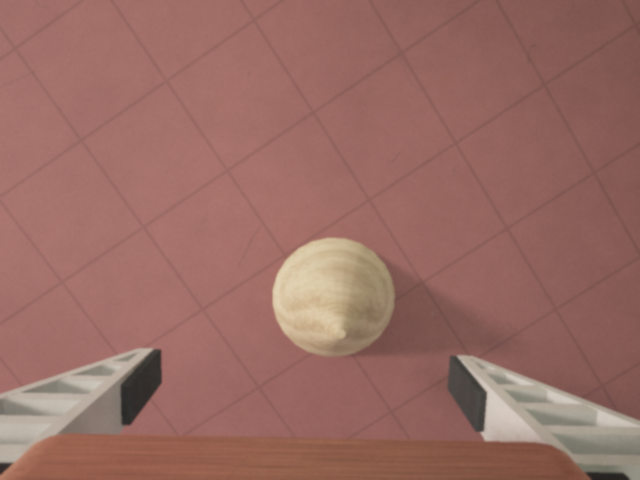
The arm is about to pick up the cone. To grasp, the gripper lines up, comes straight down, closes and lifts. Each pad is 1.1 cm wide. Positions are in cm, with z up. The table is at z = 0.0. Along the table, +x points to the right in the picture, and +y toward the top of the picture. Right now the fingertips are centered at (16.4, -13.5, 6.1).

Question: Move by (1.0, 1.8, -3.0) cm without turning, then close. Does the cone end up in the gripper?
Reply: No

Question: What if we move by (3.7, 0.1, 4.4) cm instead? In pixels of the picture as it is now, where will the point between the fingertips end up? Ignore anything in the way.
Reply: (484, 450)

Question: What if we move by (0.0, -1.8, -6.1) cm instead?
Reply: (307, 351)

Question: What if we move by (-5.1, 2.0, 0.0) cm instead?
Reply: (131, 305)

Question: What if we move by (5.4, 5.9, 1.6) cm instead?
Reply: (519, 168)

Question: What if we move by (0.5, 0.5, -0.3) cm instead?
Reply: (322, 349)

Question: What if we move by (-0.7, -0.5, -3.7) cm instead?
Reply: (288, 342)

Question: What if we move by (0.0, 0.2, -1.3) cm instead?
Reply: (306, 348)
